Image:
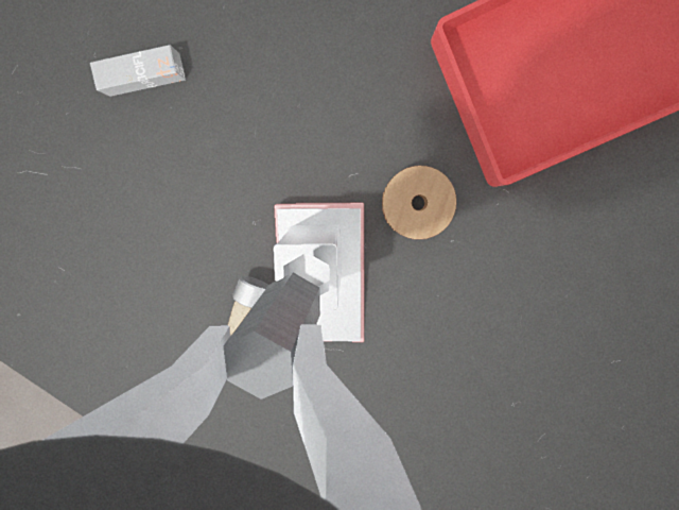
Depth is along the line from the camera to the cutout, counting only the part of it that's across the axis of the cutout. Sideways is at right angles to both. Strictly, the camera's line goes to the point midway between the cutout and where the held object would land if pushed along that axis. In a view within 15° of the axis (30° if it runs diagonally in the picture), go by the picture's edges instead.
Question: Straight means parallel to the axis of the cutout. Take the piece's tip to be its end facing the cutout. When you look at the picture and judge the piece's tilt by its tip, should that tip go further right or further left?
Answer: The tip should go further left.
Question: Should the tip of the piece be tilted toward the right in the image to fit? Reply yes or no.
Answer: no
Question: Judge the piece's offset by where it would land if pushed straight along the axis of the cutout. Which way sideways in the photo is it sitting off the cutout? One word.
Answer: left
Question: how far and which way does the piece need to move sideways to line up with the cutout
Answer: 1.3 mm right
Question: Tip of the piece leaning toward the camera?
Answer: Yes
